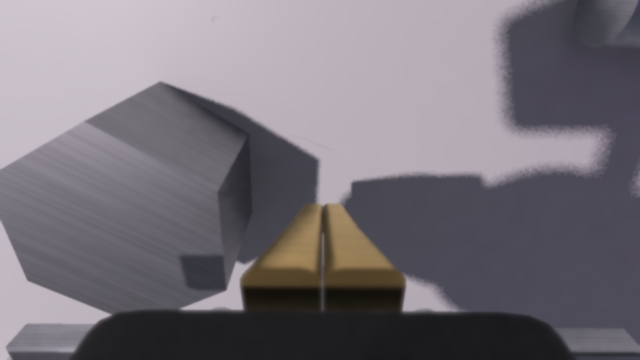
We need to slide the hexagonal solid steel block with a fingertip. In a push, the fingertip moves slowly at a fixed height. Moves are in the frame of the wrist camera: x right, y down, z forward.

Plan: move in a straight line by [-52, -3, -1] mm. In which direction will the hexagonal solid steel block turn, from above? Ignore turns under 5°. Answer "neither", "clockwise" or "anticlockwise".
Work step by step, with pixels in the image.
The push goes from [323, 218] to [152, 208].
In the image, it goes mostly left.
The center of mass is at [149, 199]. Projected to the push's height, it's at [141, 209].
The push's line passes through the center of mass.
Pushing left, through the center of mass, slides it with almost no turn.
Answer: neither
